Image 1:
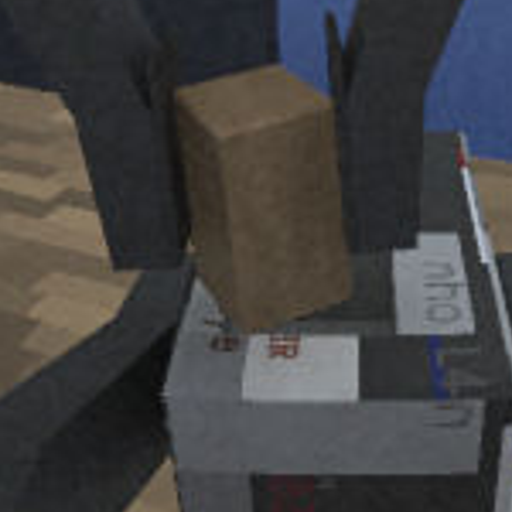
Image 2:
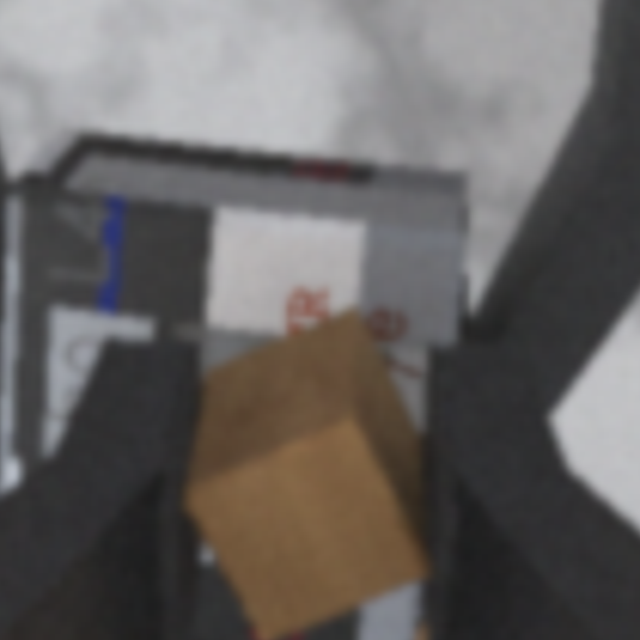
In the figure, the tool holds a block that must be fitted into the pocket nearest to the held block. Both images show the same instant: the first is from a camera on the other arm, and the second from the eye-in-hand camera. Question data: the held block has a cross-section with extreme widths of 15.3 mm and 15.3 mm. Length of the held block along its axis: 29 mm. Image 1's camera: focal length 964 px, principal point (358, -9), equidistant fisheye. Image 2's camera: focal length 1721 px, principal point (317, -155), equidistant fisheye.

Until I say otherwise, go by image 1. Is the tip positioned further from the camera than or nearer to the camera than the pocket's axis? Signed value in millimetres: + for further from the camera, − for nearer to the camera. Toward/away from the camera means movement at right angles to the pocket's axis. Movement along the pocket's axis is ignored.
-5.6
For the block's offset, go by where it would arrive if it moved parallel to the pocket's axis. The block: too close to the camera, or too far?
Too close
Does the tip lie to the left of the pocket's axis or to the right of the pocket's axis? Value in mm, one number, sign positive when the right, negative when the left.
-5.4
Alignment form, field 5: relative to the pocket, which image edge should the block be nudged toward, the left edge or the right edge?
Right edge
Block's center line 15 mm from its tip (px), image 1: (262, 194)
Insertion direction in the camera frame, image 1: [0.00, 0.96, 0.29]
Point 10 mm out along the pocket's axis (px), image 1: (311, 225)
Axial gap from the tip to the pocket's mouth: 3.1 mm
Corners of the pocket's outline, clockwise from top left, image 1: (239, 242), (392, 244), (398, 335), (220, 333)
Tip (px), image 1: (273, 292)
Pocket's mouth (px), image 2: (263, 441)
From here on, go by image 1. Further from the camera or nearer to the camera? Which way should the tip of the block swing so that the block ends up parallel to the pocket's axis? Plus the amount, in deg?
1° nearer
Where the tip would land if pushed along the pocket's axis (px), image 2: (319, 390)
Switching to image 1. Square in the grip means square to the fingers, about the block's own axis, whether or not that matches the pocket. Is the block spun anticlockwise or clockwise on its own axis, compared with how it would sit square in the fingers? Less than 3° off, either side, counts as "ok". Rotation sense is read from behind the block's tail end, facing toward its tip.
Anticlockwise
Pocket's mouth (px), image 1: (312, 286)
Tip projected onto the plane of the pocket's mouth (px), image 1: (273, 311)
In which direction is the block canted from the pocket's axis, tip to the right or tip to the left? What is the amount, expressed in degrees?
3° right
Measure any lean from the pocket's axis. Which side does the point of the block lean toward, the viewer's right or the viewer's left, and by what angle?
The viewer's right, 3°
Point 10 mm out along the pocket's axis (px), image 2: (251, 484)
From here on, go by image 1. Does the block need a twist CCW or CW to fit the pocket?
It needs a 31° twist CW.
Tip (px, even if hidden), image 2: (316, 403)
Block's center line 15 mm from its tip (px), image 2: (312, 468)
